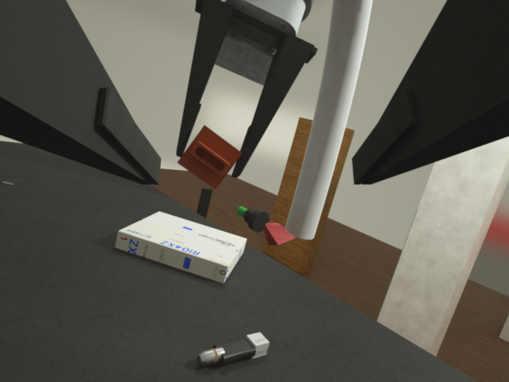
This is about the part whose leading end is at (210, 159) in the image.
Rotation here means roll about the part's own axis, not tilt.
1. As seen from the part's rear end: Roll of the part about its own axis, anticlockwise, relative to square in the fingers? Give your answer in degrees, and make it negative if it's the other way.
15
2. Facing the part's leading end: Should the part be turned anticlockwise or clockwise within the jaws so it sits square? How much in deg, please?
15° anticlockwise
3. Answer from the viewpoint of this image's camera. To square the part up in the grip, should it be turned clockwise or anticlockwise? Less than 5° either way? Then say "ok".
anticlockwise
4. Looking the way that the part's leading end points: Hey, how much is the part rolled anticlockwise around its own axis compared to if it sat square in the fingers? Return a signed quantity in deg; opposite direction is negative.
15
